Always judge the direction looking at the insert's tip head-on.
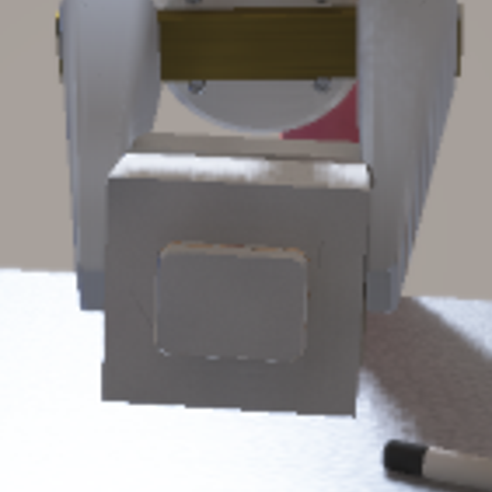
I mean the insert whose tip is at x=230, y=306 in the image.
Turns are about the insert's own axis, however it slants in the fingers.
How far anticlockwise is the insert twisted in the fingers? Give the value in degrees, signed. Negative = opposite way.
-3
